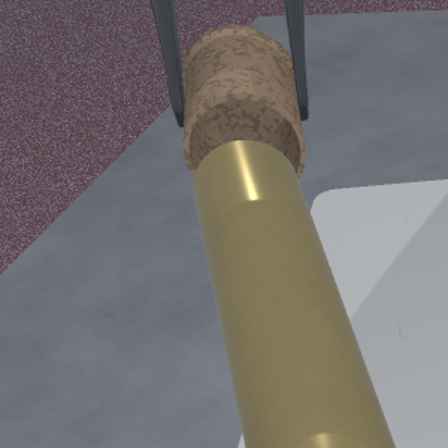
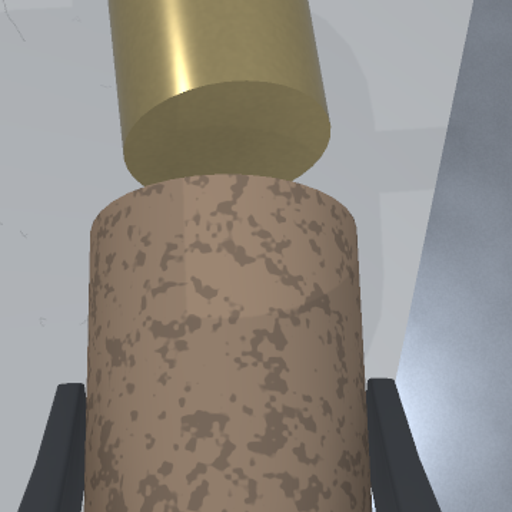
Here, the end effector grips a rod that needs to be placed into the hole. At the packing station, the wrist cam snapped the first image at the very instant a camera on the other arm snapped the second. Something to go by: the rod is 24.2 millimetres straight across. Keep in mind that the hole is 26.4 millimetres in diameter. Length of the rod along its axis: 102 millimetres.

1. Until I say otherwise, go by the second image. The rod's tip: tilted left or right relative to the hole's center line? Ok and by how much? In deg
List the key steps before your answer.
Tip at (227, 147)
10 mm back along its center line: (217, 75)
If it were straight, that would be at (226, 72)
The difference has a component of 8.8 px left
At about 8.39 px/mm, that's 8.8 / 8.39 = 1.0 mm
Its tail end leans asin(1.0 / 10) = 6° that way, so its tip points right
Answer: Right, 6°
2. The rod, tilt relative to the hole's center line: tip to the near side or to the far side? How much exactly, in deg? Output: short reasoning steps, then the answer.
Tip at (227, 147)
10 mm back along its center line: (217, 75)
If it were straight, that would be at (226, 72)
The difference has a component of 2.4 px to the far side
At about 5.05 px/mm, that's 2.4 / 5.05 = 0.5 mm
Its tail end leans asin(0.5 / 10) = 3° that way, so its tip points to the near side
Answer: Near side, 3°
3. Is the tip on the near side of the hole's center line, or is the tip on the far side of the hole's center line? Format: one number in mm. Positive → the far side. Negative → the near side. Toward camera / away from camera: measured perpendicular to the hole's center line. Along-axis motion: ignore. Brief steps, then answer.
The second image: tip at (227, 147), hole at (223, 240)
The first image: tip at (246, 188), hole at (245, 152)
Let g be the gap along the axis, d the offset away from the second image's camera, and s the offset to the right in the second image
s ≈ 0.6 mm
In the second image it looks 10.5 mm out along the axis: 0.91 g - 0.42 d = 10.5
In the first image it looks 7.9 mm out along the axis: 0.44 g + 0.9 d + 0.07 s = 7.9
Solving: g = 12.7 mm, d = 2.5 mm
Answer: 2.5
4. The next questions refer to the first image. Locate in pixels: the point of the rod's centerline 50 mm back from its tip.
(284, 321)
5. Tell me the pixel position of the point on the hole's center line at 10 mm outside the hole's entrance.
(247, 172)
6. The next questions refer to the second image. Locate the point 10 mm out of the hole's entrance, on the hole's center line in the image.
(222, 158)
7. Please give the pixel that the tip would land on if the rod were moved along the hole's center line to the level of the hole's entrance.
(229, 249)
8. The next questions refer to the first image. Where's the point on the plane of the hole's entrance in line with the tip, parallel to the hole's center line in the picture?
(244, 162)
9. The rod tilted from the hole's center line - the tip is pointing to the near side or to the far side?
Near side
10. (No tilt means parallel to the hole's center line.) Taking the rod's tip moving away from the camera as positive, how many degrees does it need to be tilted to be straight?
2°
